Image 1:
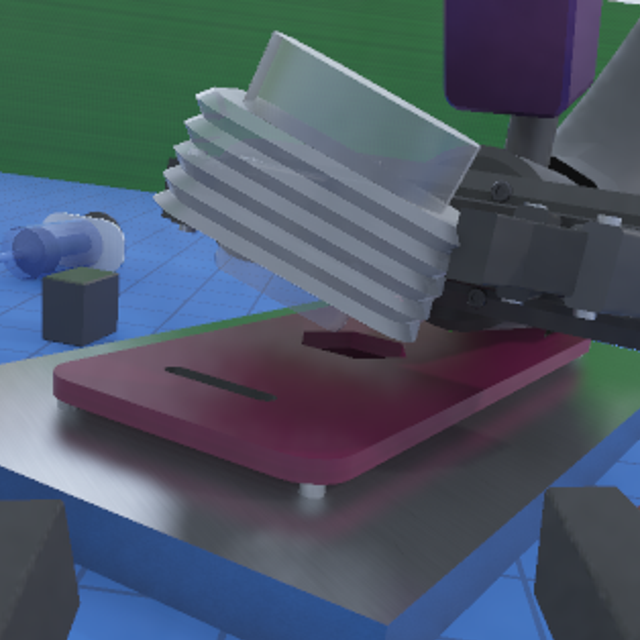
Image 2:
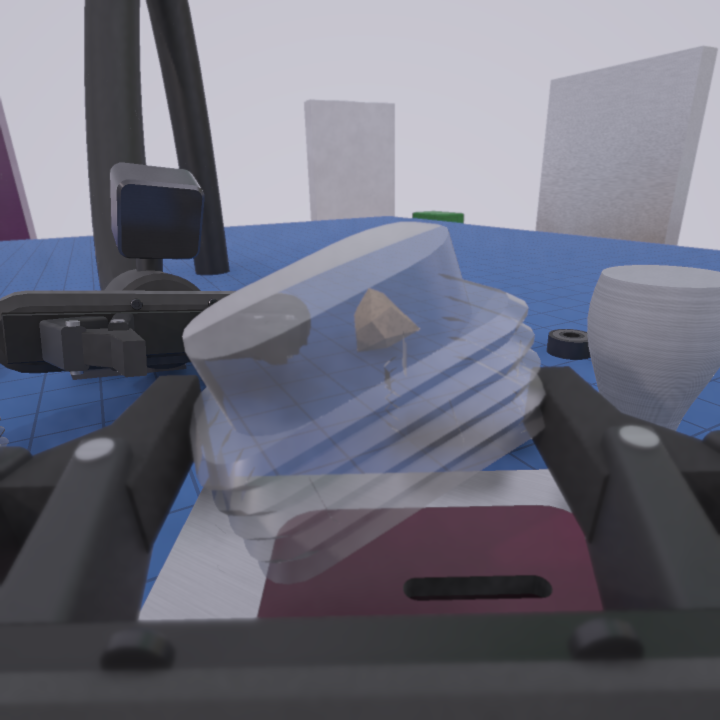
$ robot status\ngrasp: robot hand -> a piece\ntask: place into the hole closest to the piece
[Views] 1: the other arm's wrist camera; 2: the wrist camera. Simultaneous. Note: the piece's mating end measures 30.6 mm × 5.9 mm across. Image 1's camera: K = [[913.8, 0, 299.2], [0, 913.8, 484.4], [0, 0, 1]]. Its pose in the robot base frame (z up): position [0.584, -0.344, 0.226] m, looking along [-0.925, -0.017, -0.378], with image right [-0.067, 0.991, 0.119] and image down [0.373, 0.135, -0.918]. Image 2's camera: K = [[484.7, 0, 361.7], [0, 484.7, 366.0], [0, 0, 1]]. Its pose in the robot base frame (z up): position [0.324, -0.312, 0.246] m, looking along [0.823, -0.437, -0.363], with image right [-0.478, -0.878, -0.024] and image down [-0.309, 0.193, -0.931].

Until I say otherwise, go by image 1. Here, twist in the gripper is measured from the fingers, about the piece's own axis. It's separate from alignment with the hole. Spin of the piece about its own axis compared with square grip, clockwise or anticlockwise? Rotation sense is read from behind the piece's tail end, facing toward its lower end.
anticlockwise
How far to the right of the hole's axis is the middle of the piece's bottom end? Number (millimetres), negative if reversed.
10.6
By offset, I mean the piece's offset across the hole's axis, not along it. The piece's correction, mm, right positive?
-10.6 mm
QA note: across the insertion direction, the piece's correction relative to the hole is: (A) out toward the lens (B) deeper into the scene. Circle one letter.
B
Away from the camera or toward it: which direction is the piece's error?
Toward the camera.
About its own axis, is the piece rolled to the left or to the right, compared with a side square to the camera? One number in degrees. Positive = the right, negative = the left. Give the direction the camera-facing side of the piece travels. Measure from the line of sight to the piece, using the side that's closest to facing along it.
-6
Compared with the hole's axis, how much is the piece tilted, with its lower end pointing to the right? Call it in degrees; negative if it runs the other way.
-20
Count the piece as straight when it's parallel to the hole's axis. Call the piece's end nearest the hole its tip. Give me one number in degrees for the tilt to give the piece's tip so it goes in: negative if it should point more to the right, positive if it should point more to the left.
-20°
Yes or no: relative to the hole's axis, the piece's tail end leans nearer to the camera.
yes
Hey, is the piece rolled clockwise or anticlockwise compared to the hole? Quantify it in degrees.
22 degrees anticlockwise
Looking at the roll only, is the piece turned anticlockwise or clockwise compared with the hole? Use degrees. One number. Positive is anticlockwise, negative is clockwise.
22
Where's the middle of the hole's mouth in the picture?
[219, 383]
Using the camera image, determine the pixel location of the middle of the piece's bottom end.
[276, 297]
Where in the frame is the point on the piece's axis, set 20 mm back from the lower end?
[320, 209]
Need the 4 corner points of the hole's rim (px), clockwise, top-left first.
[159, 369], [176, 365], [281, 397], [266, 402]
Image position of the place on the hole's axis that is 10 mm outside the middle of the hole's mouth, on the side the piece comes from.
[222, 340]
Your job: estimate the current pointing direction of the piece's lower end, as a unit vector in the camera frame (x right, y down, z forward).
[-0.45, 0.79, 0.41]
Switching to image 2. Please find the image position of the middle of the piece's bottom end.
[400, 481]
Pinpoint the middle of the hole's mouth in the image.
[477, 587]
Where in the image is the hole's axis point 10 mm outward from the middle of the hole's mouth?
[480, 549]
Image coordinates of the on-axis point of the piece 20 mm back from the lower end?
[365, 402]
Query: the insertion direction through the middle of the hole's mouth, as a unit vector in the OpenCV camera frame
[0.02, 0.93, 0.36]
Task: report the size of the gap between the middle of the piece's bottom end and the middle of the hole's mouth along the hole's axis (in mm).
23.5
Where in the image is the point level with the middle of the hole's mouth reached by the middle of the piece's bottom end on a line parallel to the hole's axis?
[400, 572]
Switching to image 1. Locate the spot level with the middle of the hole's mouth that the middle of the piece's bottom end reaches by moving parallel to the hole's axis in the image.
[264, 404]
